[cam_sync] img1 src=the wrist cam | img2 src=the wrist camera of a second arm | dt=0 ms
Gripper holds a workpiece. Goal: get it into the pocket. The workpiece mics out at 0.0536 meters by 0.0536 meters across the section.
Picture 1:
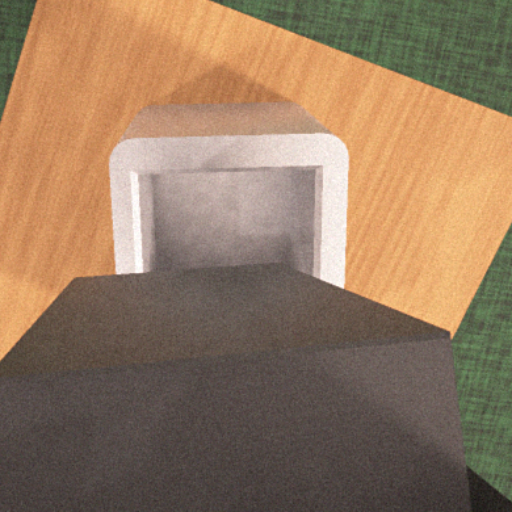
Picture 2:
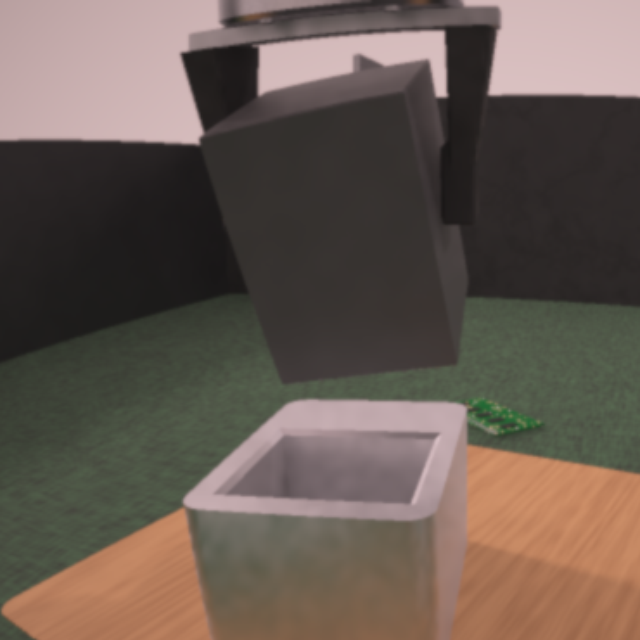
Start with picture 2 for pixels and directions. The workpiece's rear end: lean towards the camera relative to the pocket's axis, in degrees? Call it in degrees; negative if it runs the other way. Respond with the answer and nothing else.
19

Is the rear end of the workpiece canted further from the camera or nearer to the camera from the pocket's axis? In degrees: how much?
Nearer, 19°

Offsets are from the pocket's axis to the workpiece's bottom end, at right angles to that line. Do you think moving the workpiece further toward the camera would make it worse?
No

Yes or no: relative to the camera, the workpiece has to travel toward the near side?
Yes

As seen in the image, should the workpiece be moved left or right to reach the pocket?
Left

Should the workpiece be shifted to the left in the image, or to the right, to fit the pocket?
It should be shifted to the left.

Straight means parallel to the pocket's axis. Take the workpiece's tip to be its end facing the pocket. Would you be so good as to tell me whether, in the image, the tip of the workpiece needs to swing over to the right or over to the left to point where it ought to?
It needs to swing 12° over to the left.
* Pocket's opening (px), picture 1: (228, 257)
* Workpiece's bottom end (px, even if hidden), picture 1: (183, 377)
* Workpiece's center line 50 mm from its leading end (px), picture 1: (211, 482)
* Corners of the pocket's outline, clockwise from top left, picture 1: (137, 176), (316, 171), (313, 332), (145, 338)
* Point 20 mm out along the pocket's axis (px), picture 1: (232, 289)
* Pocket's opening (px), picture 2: (336, 460)
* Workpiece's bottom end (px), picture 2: (381, 328)
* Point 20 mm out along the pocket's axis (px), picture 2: (332, 401)
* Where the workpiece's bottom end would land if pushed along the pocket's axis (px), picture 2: (385, 449)
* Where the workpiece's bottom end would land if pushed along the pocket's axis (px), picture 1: (187, 291)

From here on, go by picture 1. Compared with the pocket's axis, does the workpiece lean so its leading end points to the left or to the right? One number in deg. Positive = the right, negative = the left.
-8

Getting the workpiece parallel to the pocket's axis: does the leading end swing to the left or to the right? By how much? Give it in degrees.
Right, 8°
